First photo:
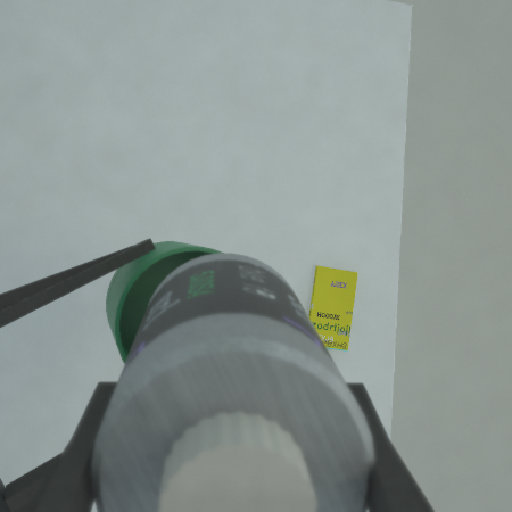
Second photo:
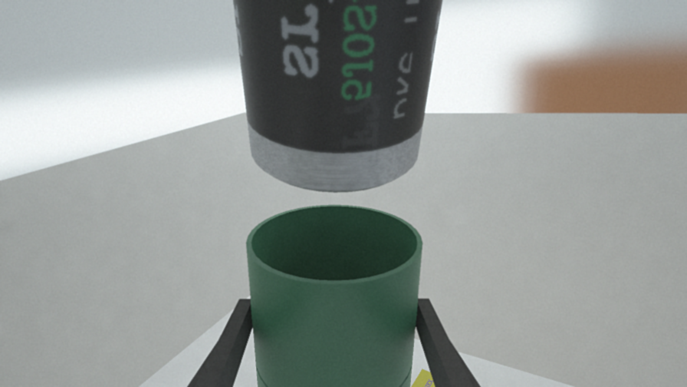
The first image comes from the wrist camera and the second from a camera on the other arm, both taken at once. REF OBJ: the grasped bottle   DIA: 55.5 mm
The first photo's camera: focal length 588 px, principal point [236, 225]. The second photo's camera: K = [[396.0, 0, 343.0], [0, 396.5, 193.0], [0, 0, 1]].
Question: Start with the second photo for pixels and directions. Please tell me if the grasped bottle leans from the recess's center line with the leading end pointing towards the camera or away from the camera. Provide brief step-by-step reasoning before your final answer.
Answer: If it were straight, the grasped bottle would be seen about 77° from end-on
It's seen about 62° from end-on
Its back end leans 77 - 62 = 15° towards the camera, so its leading end points away from the camera
Answer: away
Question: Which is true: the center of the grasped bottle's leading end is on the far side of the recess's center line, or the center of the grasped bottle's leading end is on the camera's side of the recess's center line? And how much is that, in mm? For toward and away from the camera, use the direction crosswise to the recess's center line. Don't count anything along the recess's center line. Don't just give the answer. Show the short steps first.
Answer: The second photo: leading end at [335, 149], recess at [334, 236]
The first photo: leading end at [224, 330], recess at [193, 323]
Let g be the gap along the axis, d the offset away from the second photo's camera, and s the offset to the right in the second photo
s ≈ 0.0 mm
In the second photo it looks 29.2 mm out along the axis: 0.9 g + 0.44 d = 29.2
In the first photo it looks -5.0 mm across the axis (down is positive): -0.92 d + 0.39 s = -5.0
Solving: g = 29.8 mm, d = 5.4 mm
Answer: 5.4 mm to the far side
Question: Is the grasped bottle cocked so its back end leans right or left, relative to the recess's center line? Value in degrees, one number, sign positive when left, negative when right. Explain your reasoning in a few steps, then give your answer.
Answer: Leading end at [335, 149]
30 mm back along its center line: [336, 58]
If it were straight, that would be at [335, 54]
The difference has a component of 1.6 px right
At about 3.3 px/mm, that's 1.6 / 3.3 = 0.5 mm
Its back end leans asin(0.5 / 30) = 1° that way, so its leading end points left
Answer: -1
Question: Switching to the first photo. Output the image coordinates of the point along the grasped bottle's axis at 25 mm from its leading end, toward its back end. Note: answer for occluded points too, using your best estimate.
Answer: [226, 356]
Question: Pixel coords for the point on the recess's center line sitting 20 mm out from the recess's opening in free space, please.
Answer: [204, 332]
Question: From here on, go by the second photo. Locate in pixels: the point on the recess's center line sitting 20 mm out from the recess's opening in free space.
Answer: [334, 181]
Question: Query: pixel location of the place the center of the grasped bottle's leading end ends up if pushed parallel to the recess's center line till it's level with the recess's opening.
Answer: [334, 229]
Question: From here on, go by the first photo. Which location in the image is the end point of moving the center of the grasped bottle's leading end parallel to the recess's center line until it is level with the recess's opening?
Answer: [205, 317]
